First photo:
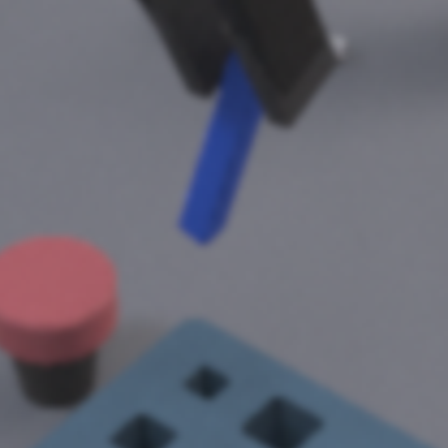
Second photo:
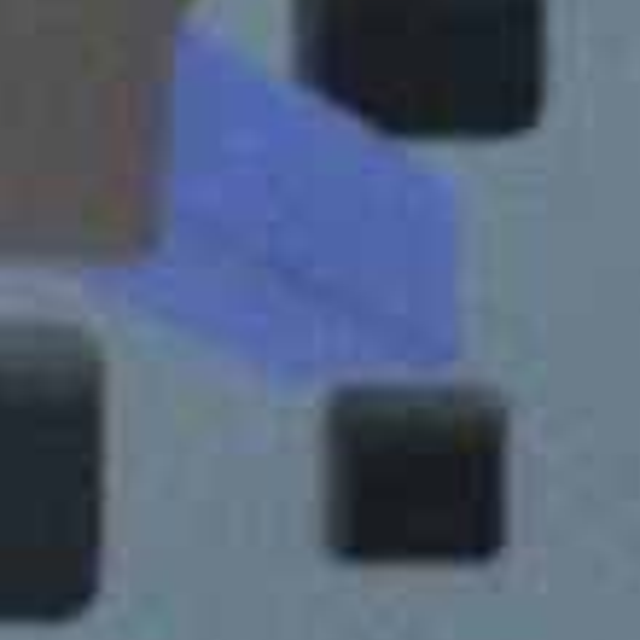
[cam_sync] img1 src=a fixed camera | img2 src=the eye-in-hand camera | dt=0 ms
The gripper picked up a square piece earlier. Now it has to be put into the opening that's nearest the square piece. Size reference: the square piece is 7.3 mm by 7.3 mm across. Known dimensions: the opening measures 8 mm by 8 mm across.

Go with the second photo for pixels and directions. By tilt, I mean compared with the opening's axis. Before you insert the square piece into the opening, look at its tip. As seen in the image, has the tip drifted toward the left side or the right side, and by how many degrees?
The right side, 16 degrees
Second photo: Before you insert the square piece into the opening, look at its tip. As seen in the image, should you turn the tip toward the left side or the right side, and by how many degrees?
The left side, 16 degrees
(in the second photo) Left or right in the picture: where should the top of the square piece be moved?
Right
